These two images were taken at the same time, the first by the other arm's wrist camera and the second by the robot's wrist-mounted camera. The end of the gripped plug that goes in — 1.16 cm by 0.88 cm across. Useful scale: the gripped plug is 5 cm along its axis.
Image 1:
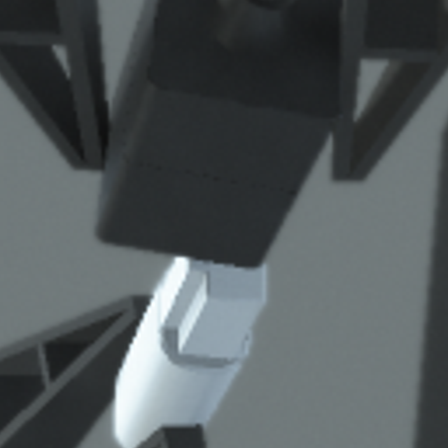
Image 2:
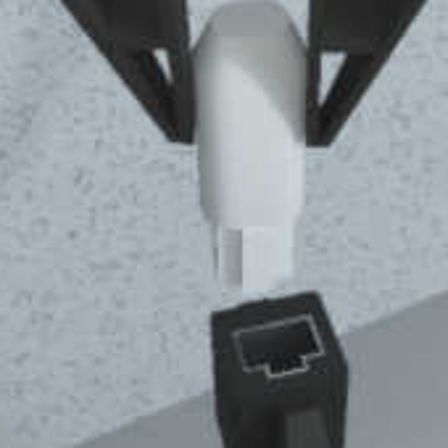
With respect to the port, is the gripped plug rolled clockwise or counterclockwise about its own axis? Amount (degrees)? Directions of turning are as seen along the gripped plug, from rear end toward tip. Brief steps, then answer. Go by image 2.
Across its tip, its midline runs from (216, 272) to (287, 261)
Matched to the port, that would run from (216, 274) to (287, 260)
So it's rolled about 4° clockwise
=> clockwise, 4°
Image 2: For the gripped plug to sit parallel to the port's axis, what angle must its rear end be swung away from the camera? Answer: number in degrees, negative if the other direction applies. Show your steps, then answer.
If it were straight, the gripped plug would be seen about 41° from end-on
It's seen about 41° from end-on
Its rear end leans 41 - 41 = 0°
=> 0
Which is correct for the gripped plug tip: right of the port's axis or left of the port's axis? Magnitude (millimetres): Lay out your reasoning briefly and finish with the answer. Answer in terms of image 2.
Tip at (252, 267), port at (278, 343)
Gap along the axis ≈ 10.0 mm
Pushed straight in, it lands at (252, 307)
Its miss has a component of 24.8 px left
Scale that way ≈ 6.15 px/mm
Offset = 24.8 / 6.15 = 4.0 mm
=> left, 4.0 mm
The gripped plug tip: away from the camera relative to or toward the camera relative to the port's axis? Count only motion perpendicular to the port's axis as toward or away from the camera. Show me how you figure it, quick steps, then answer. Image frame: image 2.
Image 2: tip at (252, 267), port at (278, 343)
Image 1: tip at (235, 255), port at (185, 182)
Let g be the gap along the axis, d the offset away from image 2's camera, and s the offset to the right in image 2
s ≈ -4.0 mm
In image 2 it looks 12.0 mm out along the axis: 0.61 g + 0.79 d + 0.01 s = 12.0
In image 1 it looks 5.5 mm out along the axis: 0.56 g - 0.4 d - 0.72 s = 5.5
Solving: g = 10.0 mm, d = 7.5 mm
=> away
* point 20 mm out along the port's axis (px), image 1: (148, 270)
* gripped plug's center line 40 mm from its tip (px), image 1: (162, 397)
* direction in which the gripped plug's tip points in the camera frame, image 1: [0.26, -0.50, -0.83]
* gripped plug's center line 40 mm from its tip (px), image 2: (250, 74)
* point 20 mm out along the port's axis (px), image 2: (278, 260)
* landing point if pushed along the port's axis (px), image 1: (257, 211)
